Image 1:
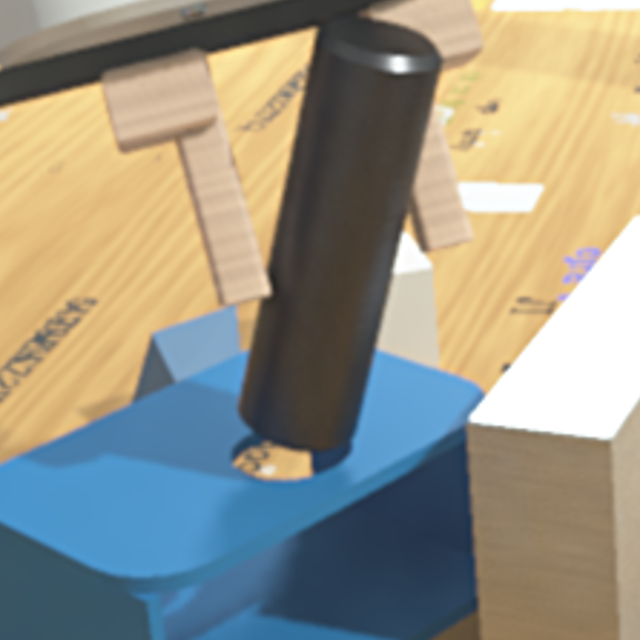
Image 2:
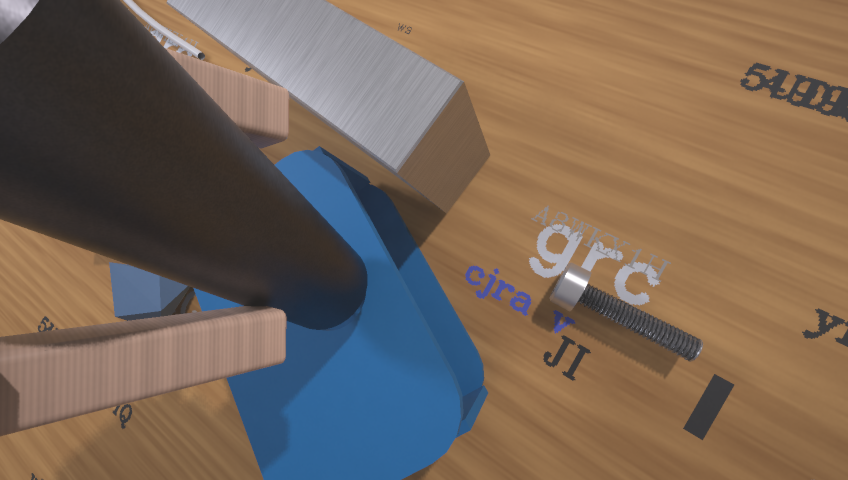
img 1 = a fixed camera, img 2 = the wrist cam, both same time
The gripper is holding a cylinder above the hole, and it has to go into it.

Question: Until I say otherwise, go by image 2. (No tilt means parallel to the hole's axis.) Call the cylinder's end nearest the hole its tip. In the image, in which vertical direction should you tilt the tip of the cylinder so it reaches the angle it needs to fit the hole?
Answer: Up
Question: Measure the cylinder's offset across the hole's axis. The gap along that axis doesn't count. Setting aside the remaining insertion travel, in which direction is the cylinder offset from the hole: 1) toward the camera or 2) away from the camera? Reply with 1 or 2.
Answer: 1
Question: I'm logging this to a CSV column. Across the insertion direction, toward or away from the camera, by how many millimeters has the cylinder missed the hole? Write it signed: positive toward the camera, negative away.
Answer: 4.0
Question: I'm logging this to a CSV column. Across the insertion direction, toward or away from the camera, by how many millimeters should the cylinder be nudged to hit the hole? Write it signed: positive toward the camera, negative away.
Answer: -4.0
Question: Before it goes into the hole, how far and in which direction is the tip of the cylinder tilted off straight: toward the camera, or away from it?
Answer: 8° away from the camera
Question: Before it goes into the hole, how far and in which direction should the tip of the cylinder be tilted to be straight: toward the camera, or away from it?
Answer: 8° toward the camera
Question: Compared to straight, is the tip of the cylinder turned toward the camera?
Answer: No
